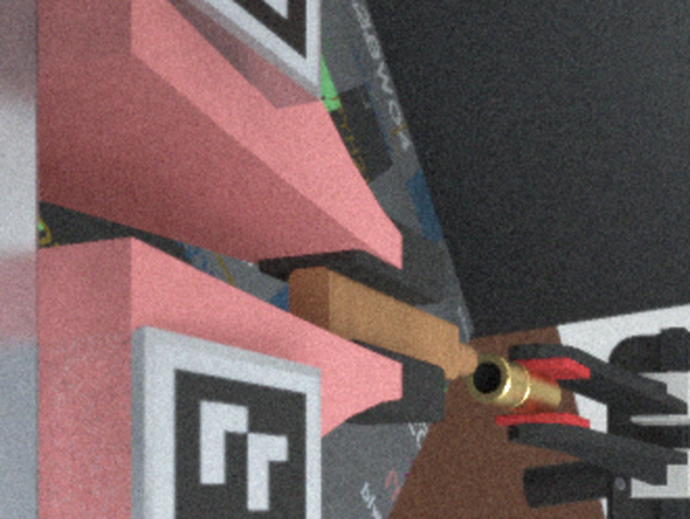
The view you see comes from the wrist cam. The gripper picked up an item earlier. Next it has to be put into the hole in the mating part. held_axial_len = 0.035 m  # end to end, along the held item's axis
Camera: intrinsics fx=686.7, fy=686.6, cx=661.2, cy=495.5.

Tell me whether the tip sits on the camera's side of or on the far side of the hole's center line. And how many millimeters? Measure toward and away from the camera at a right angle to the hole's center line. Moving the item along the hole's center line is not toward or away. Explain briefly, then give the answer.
Tip at (464, 360), hole at (487, 377)
Gap along the axis ≈ 10.7 mm
Pushed straight in, it lands at (495, 371)
Its miss has a component of 5.9 px towards the camera
Scale that way ≈ 4.8 px/mm
Offset = 5.9 / 4.8 = 1.2 mm
Answer: 1.2 mm to the camera's side
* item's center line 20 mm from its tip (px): (389, 333)
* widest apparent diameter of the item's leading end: 31 px
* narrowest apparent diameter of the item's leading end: 27 px
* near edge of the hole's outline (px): (500, 382)
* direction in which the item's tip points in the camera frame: [0.26, 0.00, 0.97]
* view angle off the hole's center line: 31°
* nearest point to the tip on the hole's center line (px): (455, 367)
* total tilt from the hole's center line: 0°
